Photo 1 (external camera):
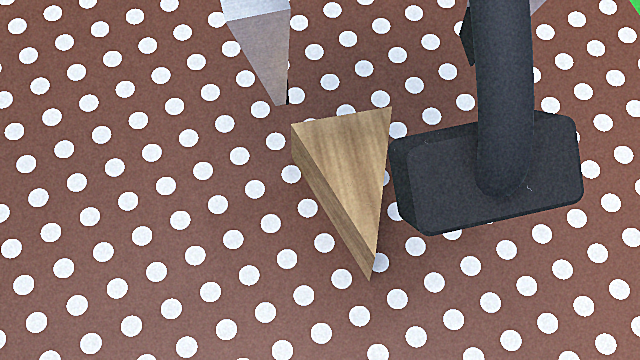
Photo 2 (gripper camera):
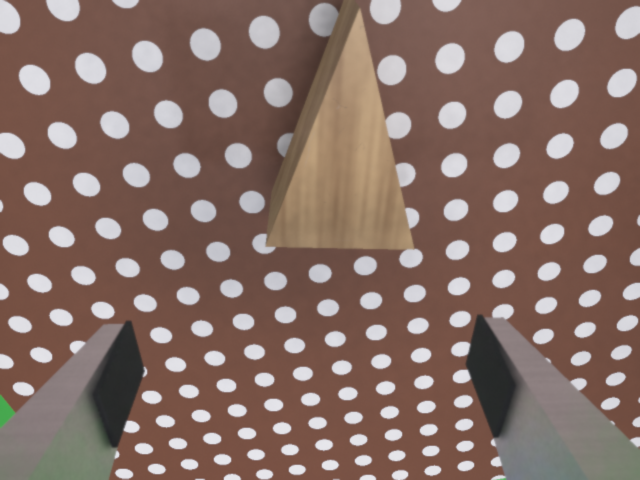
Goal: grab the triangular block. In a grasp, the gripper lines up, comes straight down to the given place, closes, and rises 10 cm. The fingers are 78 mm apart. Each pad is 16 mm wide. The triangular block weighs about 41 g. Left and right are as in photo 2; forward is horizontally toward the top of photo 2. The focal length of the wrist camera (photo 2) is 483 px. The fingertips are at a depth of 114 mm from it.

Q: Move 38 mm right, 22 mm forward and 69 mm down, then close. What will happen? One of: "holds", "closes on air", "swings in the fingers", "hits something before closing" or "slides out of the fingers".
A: hits something before closing
